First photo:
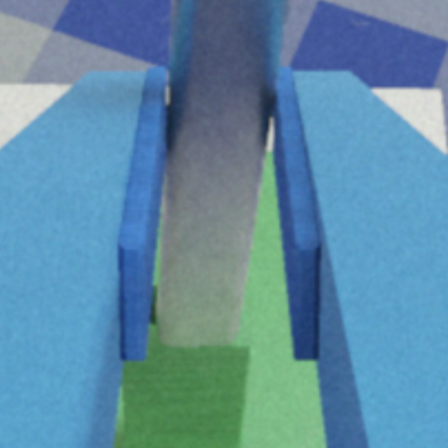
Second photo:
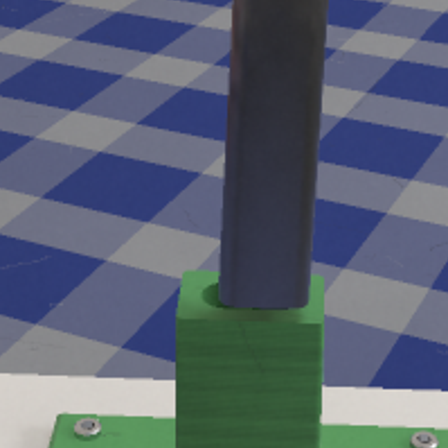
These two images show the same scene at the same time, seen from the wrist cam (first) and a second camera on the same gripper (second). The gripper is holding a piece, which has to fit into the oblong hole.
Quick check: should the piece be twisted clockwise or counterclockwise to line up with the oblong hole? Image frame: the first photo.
clockwise
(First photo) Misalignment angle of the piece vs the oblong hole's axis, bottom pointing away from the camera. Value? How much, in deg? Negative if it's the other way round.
-1.6
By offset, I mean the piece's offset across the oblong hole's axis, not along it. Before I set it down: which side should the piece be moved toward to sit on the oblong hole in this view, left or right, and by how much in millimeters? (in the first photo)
Left, 1.4 millimeters
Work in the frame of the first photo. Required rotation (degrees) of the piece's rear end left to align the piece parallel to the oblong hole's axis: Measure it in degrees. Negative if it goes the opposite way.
+1.7
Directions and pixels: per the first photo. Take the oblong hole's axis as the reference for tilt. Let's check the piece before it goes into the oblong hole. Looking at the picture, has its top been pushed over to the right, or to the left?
Right
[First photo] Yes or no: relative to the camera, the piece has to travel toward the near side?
No
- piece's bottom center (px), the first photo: (197, 329)
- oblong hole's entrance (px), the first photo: (185, 305)
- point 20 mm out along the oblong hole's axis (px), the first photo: (187, 224)
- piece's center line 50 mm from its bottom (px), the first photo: (223, 76)
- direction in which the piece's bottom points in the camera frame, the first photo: [-0.06, 0.58, 0.81]
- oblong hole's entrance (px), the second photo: (251, 296)
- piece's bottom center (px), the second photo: (263, 298)
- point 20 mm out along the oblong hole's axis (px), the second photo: (255, 124)
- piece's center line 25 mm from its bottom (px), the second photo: (276, 73)
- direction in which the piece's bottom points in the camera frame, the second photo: [-0.05, 0.97, 0.22]
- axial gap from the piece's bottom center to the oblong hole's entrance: 2.1 mm
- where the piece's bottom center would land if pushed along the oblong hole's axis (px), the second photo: (263, 316)
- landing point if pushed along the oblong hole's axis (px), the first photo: (197, 337)
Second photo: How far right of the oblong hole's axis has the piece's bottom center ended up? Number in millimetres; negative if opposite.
+1.3
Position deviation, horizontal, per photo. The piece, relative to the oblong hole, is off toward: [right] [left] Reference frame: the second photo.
Right
